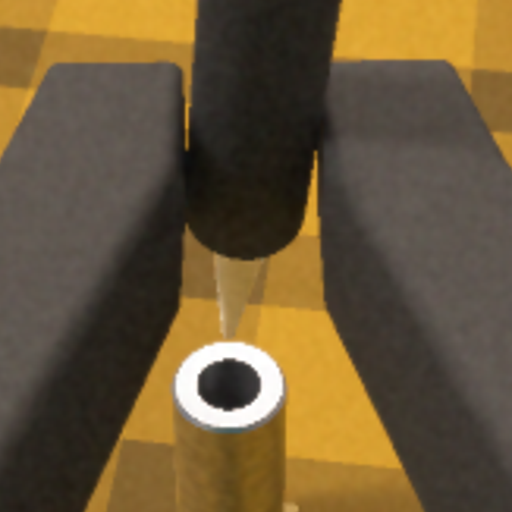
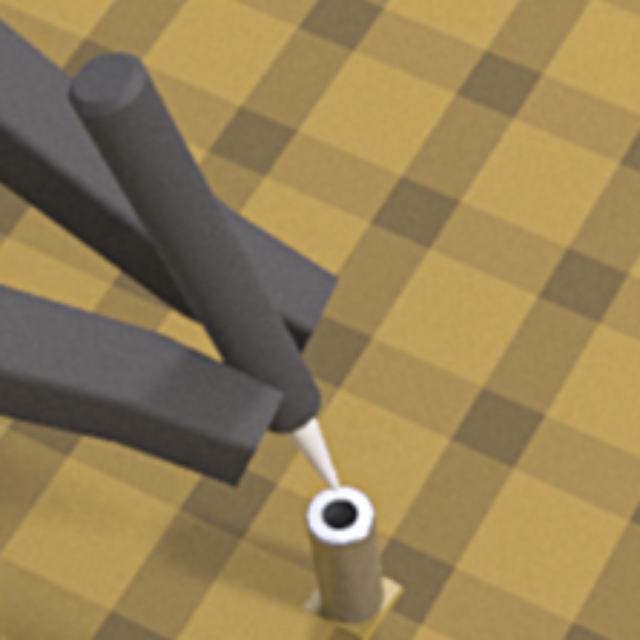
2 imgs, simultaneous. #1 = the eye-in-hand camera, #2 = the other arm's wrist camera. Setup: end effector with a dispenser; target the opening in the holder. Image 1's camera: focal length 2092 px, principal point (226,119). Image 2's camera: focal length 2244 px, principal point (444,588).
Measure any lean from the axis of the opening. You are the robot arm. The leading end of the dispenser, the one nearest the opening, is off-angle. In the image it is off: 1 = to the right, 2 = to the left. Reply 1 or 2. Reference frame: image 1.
2
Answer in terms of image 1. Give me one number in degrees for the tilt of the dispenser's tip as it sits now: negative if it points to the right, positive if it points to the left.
+3°
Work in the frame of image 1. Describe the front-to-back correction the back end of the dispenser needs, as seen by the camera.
Leaning away from the camera
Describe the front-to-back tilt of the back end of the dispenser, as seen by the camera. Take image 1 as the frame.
Leaning toward the camera
